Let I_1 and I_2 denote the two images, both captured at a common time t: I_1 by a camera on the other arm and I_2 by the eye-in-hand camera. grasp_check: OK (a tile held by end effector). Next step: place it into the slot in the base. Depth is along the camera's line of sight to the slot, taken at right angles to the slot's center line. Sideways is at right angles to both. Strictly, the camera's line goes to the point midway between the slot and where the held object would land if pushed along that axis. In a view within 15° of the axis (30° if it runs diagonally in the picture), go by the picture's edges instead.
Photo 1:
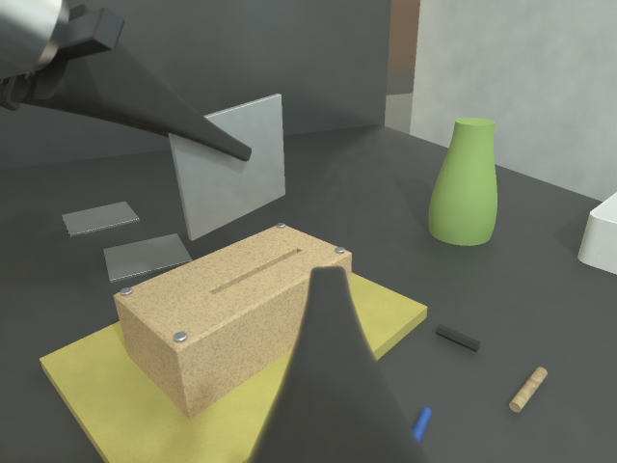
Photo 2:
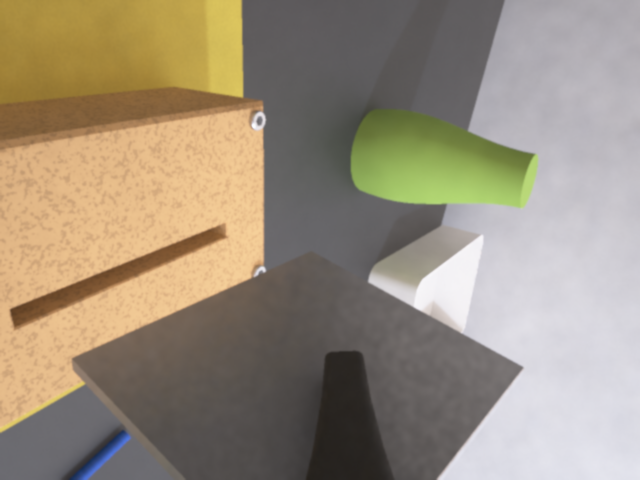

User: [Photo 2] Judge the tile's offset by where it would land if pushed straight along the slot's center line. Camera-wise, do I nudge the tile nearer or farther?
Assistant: farther

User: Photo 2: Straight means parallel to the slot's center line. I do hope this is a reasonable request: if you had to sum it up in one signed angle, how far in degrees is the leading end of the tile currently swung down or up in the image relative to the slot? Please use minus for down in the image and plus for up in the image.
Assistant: +9°

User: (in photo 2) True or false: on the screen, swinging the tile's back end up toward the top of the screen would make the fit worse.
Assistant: False
